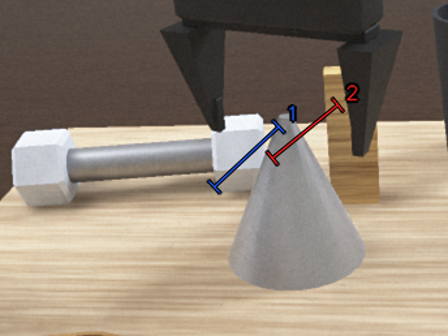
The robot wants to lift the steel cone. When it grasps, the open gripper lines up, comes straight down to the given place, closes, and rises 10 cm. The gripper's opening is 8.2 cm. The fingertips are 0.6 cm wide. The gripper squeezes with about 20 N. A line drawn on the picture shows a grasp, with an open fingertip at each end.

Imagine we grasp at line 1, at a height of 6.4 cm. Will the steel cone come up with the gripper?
No.
